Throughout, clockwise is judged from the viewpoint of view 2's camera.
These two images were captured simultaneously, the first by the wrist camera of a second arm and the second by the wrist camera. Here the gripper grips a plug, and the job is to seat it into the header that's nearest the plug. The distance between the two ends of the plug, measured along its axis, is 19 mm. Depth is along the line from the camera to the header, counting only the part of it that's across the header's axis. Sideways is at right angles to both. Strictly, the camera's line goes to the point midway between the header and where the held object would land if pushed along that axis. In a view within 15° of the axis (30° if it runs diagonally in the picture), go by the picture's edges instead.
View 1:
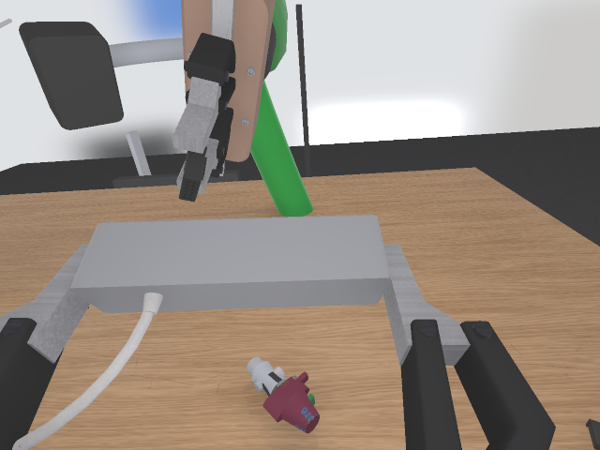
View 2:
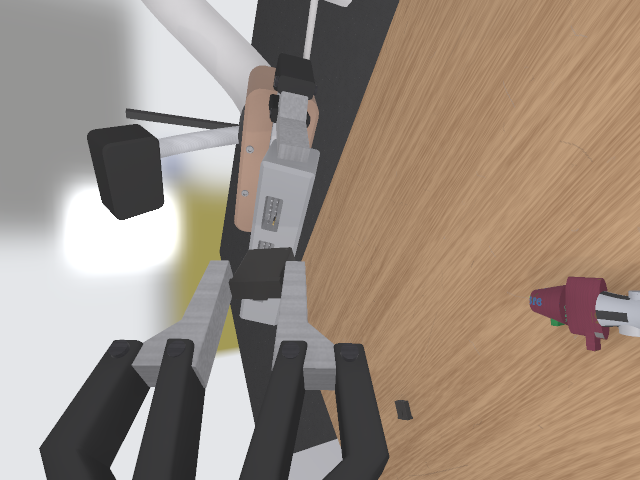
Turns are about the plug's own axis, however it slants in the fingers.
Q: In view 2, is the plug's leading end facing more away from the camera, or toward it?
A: away
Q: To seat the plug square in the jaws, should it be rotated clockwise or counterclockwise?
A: clockwise
